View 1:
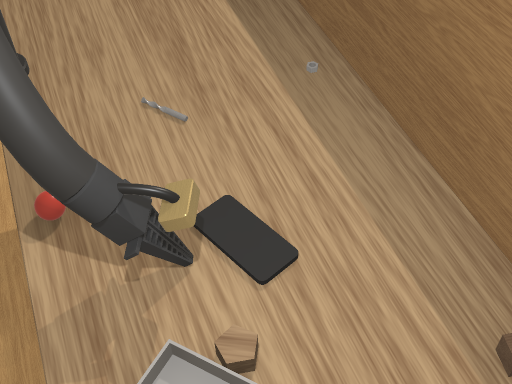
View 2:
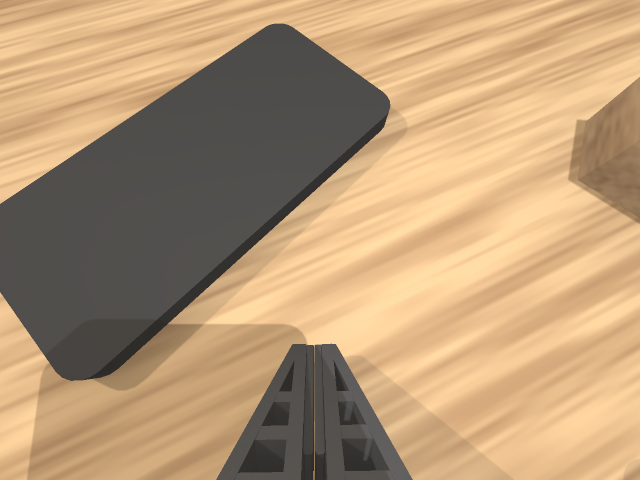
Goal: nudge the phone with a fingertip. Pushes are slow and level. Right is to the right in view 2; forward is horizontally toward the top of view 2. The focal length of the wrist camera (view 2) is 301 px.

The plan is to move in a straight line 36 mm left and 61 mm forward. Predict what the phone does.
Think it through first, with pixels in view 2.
The push goes from [314, 362] to [221, 193].
In view 2, it goes mostly up.
The center of mass is at [204, 168].
The push's line passes through the center of mass.
Pushing up, through the center of mass, slides it with almost no turn.
Answer: It slides along with almost no turn.
